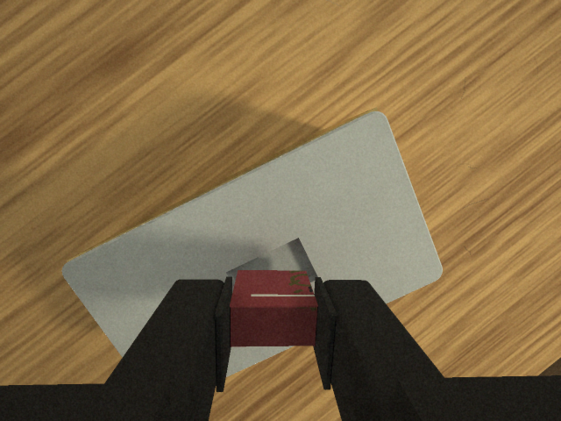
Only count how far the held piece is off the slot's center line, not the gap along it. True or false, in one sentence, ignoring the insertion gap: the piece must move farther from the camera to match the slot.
False, it must not move farther from the camera.
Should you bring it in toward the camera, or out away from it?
In toward the camera
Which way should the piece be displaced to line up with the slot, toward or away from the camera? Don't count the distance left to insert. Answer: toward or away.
toward
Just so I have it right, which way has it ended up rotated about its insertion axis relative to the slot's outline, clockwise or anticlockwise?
Clockwise
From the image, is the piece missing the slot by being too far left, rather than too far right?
Yes
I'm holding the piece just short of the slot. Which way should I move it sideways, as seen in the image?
Right.
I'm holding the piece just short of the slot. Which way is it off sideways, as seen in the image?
Left.
